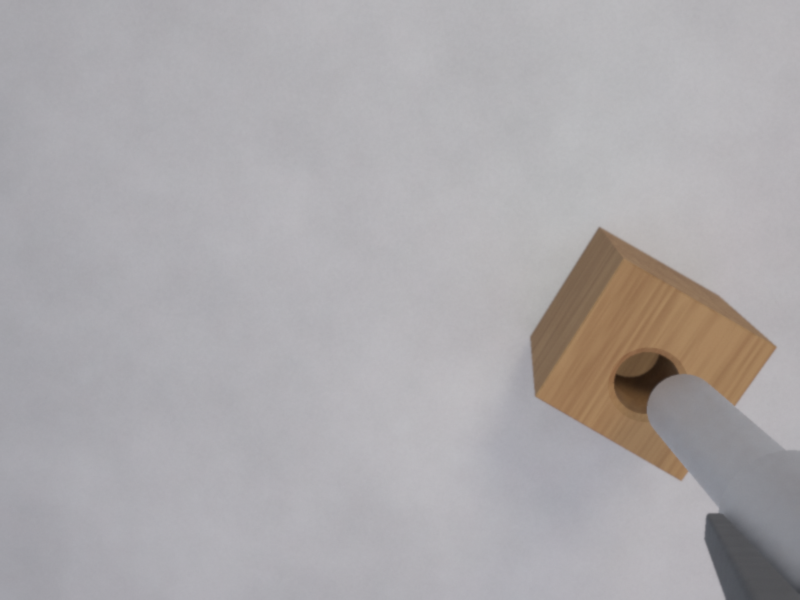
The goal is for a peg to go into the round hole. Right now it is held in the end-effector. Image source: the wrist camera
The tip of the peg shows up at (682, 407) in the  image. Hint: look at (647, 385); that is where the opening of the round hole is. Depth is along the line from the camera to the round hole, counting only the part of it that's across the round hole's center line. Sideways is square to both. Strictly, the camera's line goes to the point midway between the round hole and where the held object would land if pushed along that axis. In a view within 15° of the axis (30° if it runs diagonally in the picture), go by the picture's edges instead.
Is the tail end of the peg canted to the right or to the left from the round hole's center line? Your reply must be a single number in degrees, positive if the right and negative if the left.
6
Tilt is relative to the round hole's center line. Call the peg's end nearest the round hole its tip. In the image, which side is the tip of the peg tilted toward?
Left
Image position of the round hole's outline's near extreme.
(632, 357)
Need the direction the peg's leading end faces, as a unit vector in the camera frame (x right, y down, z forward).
[0.00, -0.20, 0.98]
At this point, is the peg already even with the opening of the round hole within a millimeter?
No
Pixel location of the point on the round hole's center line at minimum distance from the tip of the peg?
(659, 408)
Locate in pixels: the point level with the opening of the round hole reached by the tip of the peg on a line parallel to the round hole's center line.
(668, 384)
